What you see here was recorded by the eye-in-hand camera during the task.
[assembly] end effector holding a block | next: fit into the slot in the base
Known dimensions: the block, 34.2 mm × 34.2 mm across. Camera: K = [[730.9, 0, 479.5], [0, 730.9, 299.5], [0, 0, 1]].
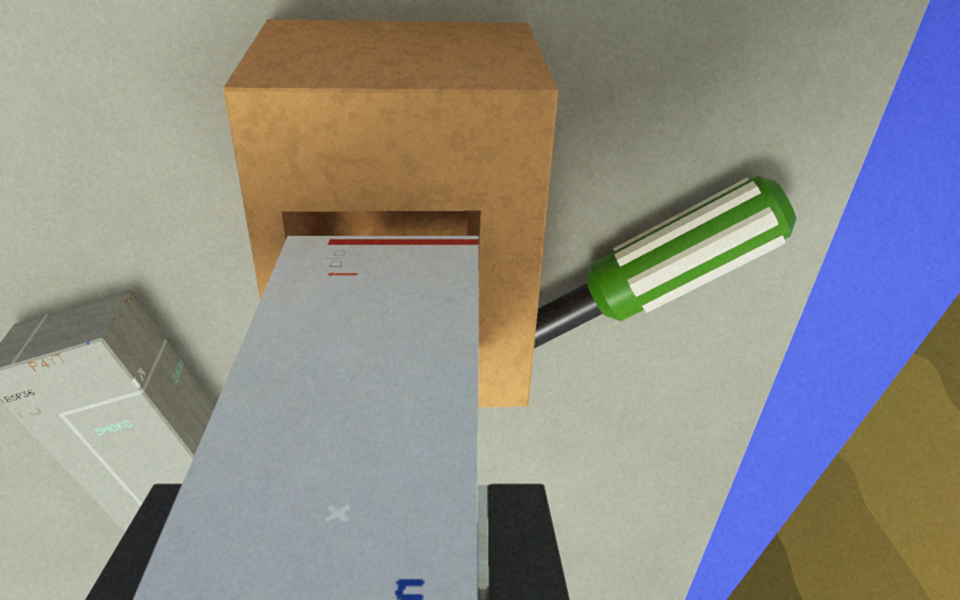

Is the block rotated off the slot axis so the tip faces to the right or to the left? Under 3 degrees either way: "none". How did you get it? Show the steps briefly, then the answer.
Tip at [390, 311]
50 mm back along its center line: [353, 525]
If it were straight, that would be at [377, 525]
The difference has a component of 24.2 px to the left
At about 7.34 px/mm, that's 24.2 / 7.34 = 3.3 mm
Its tail end leans asin(3.3 / 50) = 4° that way, so its tip points to the right
Answer: Right
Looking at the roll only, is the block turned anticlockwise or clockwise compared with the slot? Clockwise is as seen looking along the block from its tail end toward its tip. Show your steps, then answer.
Across its tip, its midline runs from [304, 311] to [475, 311]
Matched to the slot, that would run from [304, 309] to [475, 313]
So it's rolled about 2° anticlockwise
Answer: Anticlockwise
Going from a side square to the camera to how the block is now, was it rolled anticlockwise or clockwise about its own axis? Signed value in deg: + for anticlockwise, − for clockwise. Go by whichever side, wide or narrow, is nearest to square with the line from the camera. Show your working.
Across its tip, its midline runs from [304, 311] to [475, 311]
Square to the camera, that would run from [303, 297] to [474, 325]
So it's rolled about 12° anticlockwise
Answer: 12
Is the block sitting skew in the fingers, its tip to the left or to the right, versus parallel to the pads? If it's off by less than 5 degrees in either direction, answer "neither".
neither
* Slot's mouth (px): [386, 292]
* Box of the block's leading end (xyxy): [291, 237, 476, 376]
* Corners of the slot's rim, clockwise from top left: [281, 211], [480, 210], [475, 361], [303, 364]
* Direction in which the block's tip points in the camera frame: [0.00, -0.58, 0.82]
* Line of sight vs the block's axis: 37 degrees
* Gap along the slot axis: 7.1 mm
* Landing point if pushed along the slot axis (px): [391, 290]
